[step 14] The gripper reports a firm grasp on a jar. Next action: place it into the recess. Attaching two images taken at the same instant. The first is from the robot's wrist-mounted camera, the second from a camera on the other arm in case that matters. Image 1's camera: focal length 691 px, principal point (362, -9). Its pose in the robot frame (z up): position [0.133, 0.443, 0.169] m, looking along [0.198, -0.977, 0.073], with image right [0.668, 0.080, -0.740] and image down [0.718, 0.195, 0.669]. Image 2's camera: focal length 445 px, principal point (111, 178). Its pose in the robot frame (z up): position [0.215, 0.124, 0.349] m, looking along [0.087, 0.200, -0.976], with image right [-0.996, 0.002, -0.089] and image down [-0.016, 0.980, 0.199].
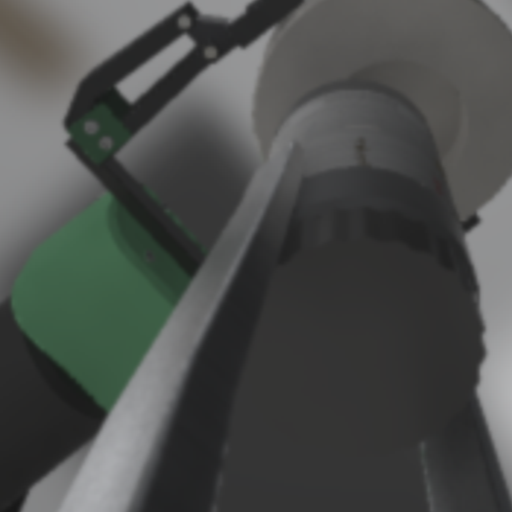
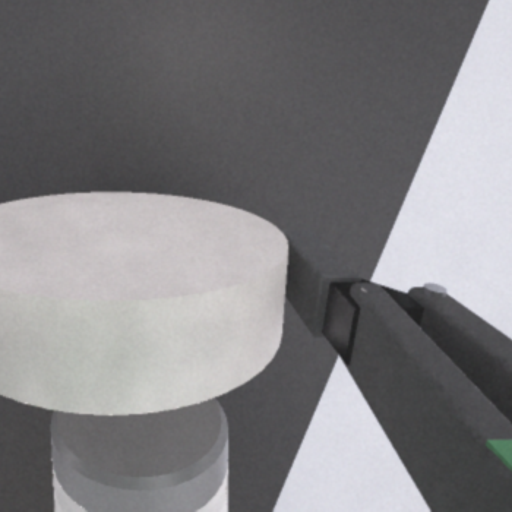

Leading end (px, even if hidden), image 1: (353, 154)
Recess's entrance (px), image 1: (395, 130)
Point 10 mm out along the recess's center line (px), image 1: (398, 141)
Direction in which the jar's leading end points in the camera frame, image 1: [-0.03, -0.20, 0.98]
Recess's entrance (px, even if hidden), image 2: (95, 310)
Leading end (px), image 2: (138, 411)
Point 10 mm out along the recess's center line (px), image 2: (95, 338)
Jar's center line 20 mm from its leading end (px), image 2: (139, 467)
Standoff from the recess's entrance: 28.2 mm
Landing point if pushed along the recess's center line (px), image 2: (139, 328)
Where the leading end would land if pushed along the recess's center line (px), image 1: (349, 121)

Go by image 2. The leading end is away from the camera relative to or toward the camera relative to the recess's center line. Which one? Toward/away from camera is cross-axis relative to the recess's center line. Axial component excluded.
Toward

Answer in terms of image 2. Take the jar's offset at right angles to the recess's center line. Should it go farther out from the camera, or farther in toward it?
Farther out from the camera, 11.4 mm.

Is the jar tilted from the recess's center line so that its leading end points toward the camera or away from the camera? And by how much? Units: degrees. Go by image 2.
1° away

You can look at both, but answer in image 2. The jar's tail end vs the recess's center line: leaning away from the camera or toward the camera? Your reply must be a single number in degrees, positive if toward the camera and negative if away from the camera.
1

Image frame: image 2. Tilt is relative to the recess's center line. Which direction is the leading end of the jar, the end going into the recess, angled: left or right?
left

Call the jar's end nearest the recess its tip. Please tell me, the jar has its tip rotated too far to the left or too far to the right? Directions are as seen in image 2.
Too far to the left.

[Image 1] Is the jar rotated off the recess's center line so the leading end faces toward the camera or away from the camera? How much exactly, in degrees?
1° away

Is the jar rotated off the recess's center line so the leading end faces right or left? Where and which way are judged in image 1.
Right

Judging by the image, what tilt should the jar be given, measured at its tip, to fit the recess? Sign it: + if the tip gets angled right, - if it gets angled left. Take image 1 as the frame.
-2°
